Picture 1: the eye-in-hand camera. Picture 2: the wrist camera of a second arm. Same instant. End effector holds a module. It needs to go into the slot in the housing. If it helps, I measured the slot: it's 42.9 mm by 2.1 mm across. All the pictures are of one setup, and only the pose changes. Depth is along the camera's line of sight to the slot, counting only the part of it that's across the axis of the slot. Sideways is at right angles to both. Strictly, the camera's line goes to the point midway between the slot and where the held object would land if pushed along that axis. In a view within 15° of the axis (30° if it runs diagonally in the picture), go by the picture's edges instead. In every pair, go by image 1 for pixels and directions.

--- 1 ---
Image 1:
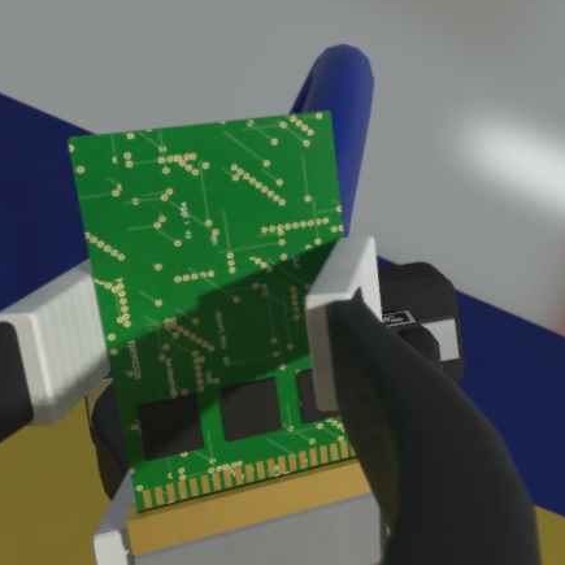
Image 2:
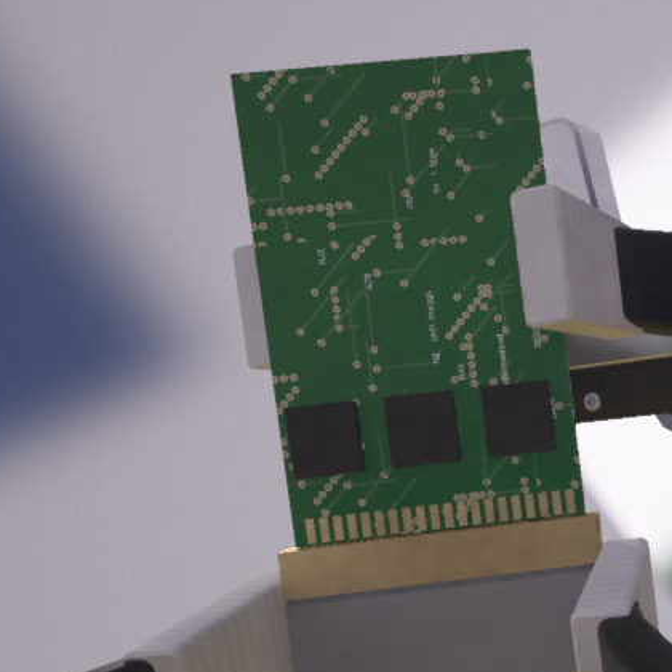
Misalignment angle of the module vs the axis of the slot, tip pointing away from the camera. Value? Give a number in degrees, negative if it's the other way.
0

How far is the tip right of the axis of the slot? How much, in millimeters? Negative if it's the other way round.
0.0

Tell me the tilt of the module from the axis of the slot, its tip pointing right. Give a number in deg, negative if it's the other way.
0

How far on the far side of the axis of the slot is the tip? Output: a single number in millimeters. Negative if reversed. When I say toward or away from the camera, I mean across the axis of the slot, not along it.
-0.1

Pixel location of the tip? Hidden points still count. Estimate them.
(257, 479)

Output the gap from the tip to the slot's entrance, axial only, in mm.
0.2 mm

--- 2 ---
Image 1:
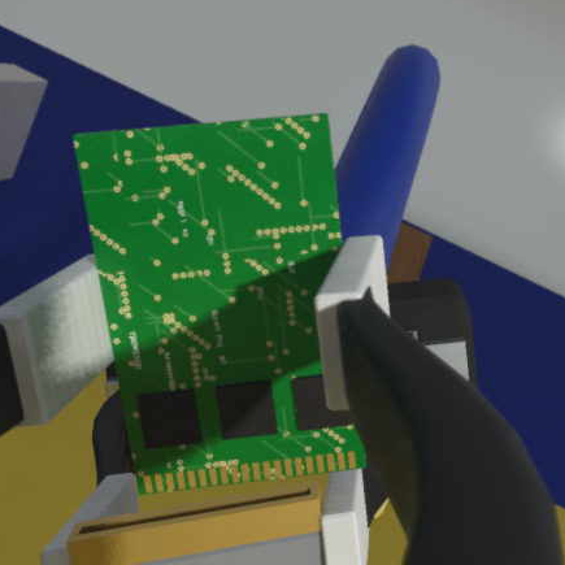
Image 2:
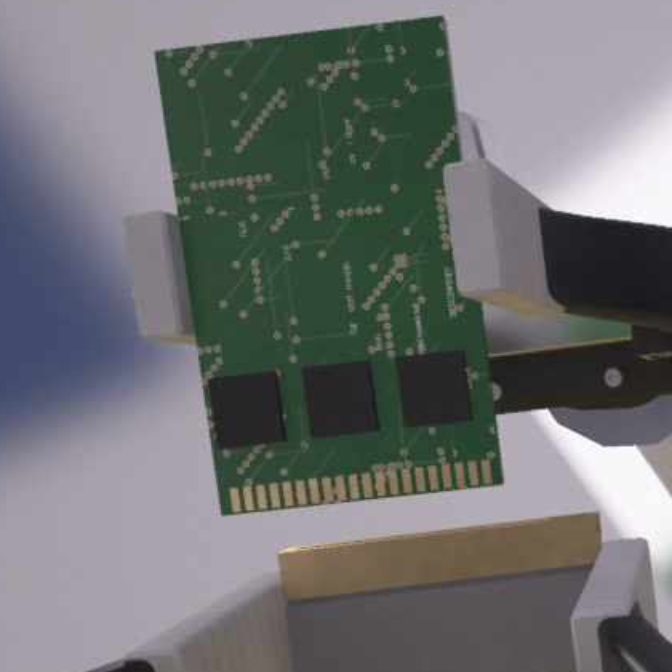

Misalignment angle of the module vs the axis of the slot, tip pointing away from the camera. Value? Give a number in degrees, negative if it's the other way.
0

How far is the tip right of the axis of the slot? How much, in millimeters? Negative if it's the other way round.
10.9

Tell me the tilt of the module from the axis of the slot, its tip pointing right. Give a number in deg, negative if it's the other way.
0

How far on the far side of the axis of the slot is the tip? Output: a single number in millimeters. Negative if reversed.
-4.5

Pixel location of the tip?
(254, 479)

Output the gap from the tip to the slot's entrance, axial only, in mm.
5.9 mm

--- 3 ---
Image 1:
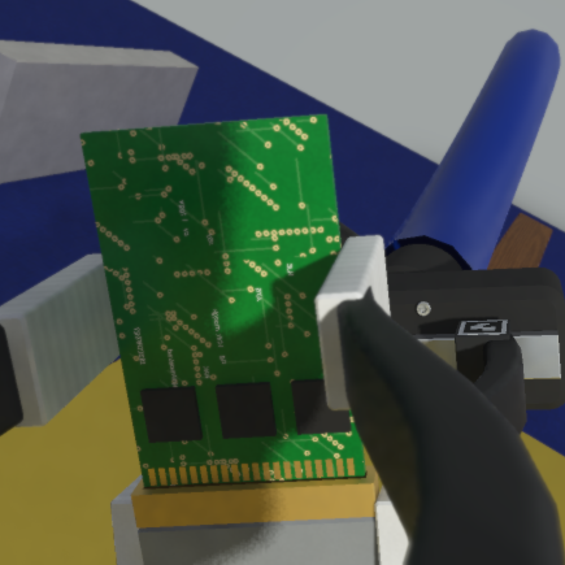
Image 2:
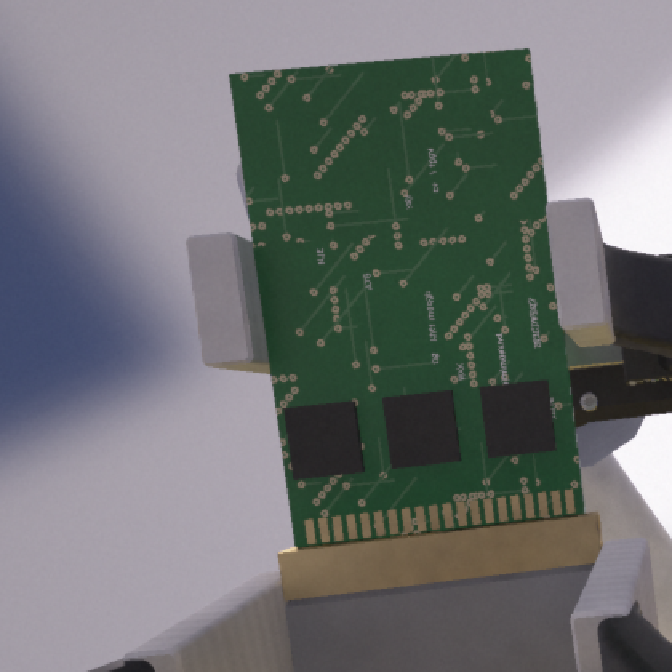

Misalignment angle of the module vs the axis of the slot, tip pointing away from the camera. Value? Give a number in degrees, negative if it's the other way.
0

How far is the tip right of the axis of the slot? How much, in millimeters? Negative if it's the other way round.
0.0

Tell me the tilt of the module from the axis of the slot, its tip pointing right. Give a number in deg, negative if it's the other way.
0

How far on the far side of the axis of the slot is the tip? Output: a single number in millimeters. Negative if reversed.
0.0

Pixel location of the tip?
(254, 479)

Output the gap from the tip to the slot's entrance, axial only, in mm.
0.1 mm
